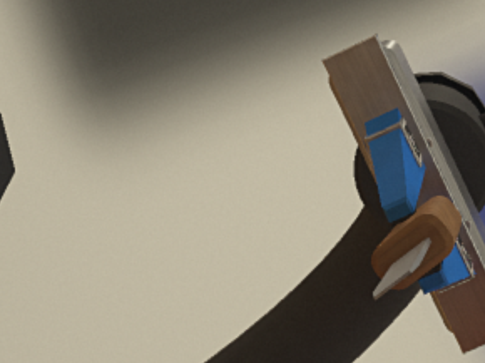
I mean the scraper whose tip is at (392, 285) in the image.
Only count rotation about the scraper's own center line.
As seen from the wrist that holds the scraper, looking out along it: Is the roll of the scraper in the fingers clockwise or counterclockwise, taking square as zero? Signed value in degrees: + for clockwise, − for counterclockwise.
13
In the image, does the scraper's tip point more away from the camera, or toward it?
Toward
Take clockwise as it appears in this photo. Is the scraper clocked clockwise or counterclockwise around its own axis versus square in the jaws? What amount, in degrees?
Counterclockwise, 13°
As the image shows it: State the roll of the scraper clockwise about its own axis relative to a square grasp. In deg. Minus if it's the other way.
-13
